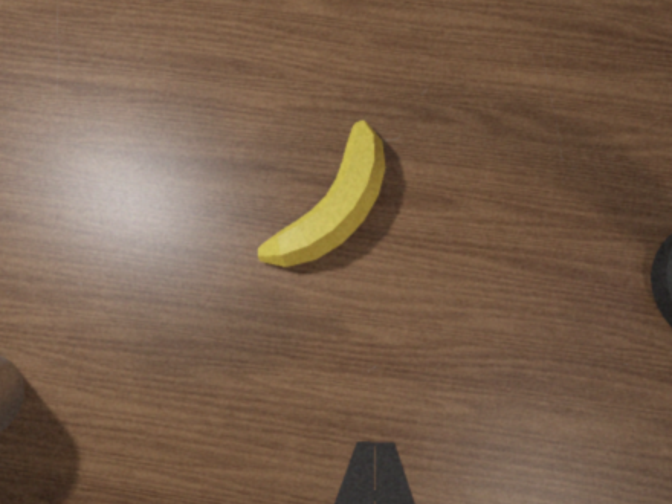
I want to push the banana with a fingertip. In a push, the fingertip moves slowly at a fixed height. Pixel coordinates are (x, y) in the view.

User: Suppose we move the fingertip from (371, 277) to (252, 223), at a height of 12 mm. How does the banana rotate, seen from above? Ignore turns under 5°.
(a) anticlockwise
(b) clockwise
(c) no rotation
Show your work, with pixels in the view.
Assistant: In the view, it goes mostly left.
The center of mass is at (336, 202).
The push's line passes below the center of mass.
Pushing left, below the center of mass, turns it clockwise.
Answer: b
